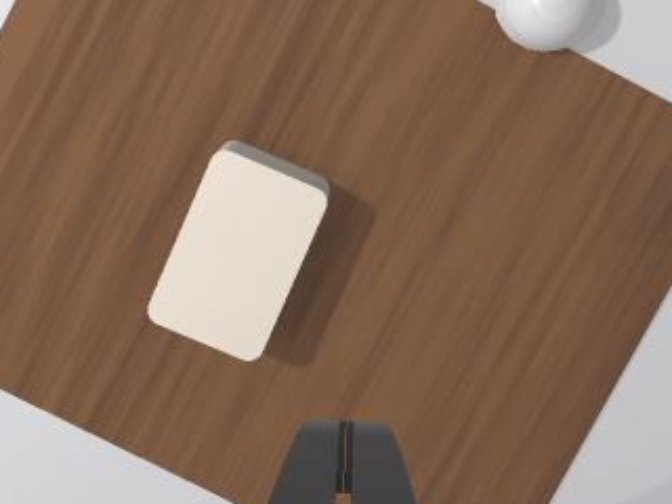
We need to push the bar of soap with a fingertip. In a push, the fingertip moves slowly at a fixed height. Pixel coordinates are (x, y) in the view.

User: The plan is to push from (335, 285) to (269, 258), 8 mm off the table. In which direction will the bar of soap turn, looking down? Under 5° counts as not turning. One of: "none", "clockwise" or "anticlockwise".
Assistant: none
